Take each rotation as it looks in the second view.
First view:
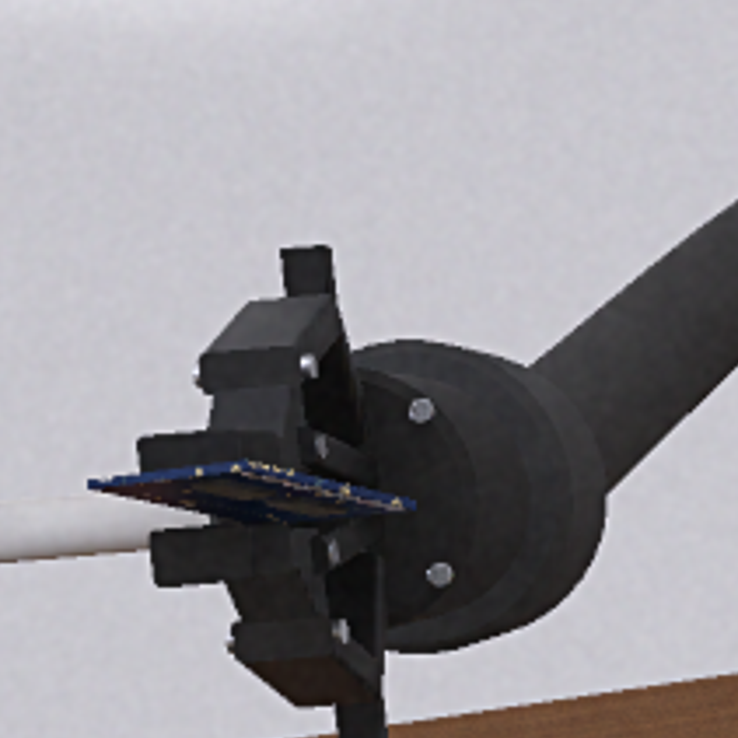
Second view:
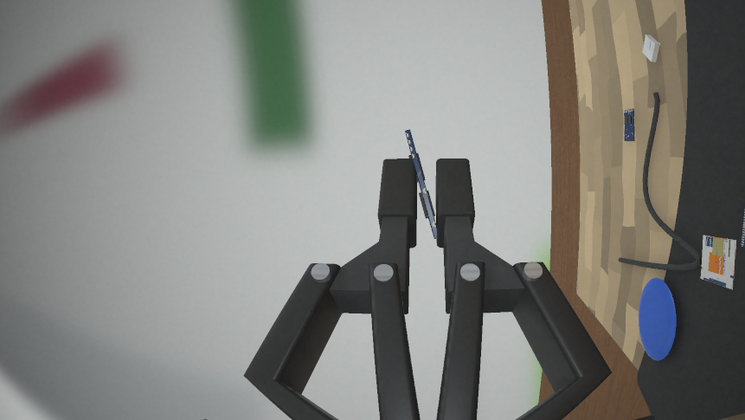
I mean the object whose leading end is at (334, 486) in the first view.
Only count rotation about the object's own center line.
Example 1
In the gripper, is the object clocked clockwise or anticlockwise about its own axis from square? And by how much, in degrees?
Anticlockwise, 15°
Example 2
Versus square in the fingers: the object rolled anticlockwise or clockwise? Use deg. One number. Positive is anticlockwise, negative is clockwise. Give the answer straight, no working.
15
